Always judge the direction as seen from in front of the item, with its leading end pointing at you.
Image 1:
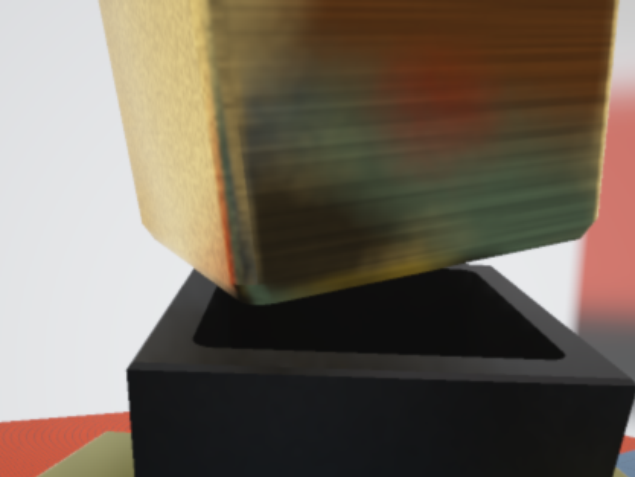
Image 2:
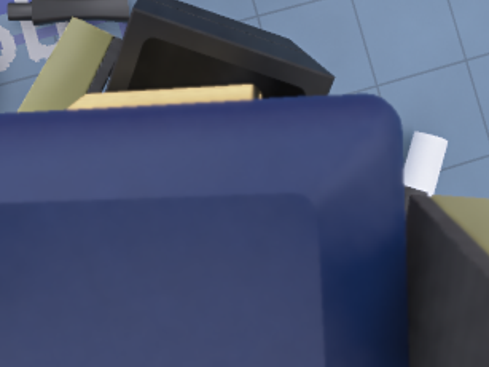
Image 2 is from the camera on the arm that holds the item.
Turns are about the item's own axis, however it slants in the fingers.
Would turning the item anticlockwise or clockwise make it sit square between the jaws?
anticlockwise
